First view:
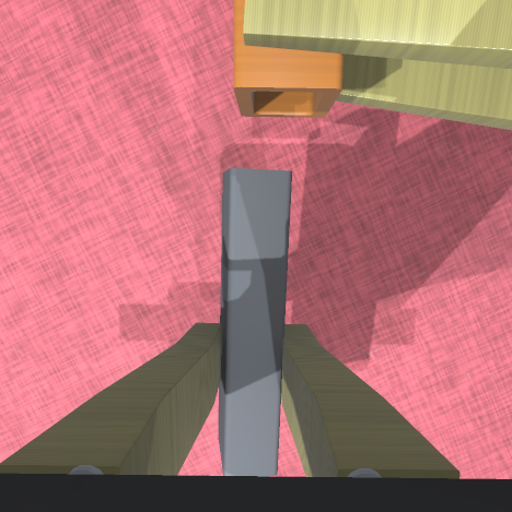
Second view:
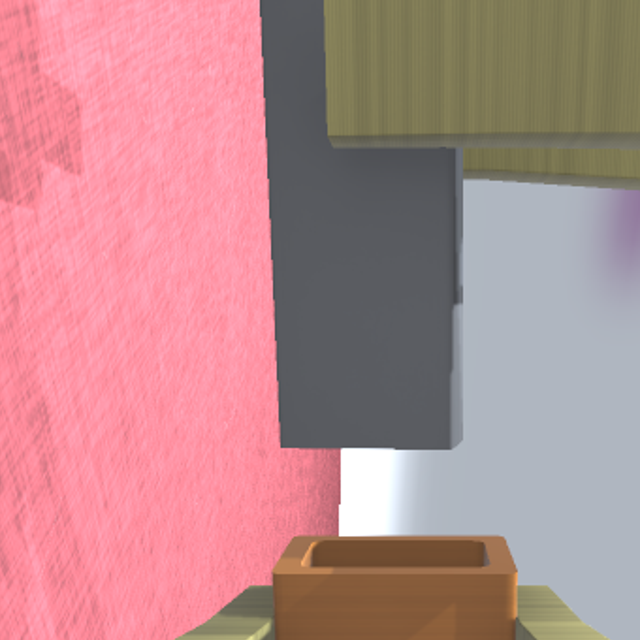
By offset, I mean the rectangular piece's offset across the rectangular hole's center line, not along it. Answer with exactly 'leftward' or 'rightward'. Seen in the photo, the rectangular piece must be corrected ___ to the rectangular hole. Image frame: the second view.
rightward
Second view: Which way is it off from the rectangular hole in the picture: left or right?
Left
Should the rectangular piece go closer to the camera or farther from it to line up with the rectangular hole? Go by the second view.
Closer
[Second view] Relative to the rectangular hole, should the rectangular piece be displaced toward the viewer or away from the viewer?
Toward the viewer
